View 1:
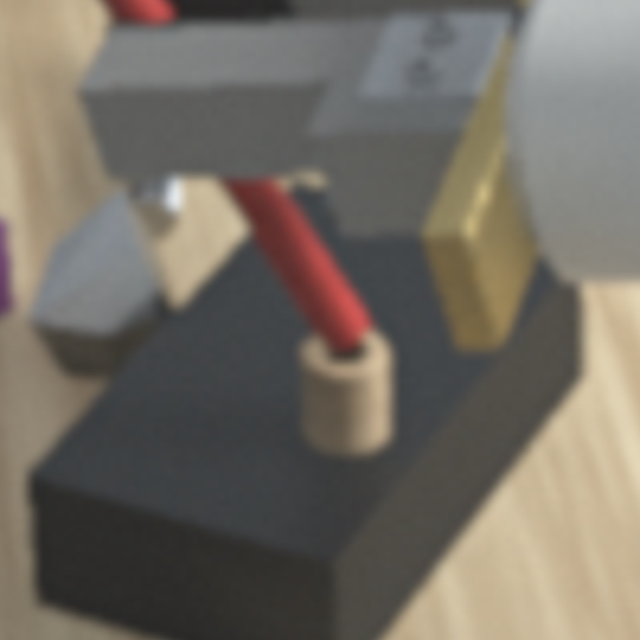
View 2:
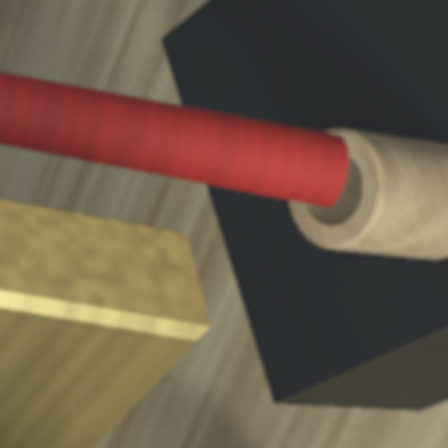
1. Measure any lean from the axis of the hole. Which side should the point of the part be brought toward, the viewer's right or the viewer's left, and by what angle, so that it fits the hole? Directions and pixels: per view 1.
The viewer's left, 23°
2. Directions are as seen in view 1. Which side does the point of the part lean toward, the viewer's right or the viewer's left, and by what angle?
The viewer's right, 23°
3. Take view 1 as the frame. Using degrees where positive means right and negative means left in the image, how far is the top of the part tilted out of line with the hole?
-23°
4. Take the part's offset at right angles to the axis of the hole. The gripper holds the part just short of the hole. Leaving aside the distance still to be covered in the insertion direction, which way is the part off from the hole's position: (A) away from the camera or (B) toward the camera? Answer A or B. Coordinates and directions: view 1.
A
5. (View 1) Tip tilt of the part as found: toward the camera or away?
As found, the tip is tilted 10° away from the camera.
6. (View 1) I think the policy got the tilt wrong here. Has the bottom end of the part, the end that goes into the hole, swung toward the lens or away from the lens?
away
